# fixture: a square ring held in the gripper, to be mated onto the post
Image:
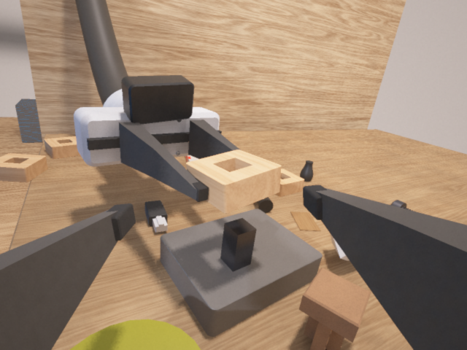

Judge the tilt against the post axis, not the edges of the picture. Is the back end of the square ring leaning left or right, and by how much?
Left, 7°
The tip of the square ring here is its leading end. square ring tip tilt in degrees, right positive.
7
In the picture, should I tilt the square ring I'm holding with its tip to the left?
Yes
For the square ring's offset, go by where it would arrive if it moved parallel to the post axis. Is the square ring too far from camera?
Yes
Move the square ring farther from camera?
No
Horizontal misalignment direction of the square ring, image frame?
left
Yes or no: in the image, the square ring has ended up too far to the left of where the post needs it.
Yes
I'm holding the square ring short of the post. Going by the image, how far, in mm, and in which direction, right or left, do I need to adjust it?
8 mm, right
